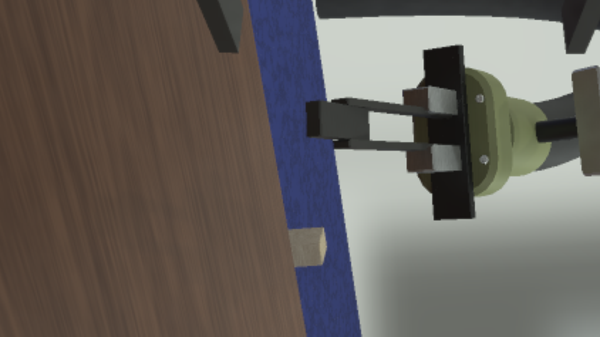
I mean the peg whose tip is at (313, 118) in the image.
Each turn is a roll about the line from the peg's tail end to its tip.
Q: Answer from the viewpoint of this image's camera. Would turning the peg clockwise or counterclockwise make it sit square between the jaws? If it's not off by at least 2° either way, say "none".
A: none
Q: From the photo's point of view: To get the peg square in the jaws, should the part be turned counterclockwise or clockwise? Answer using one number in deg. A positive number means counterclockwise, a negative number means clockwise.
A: 0
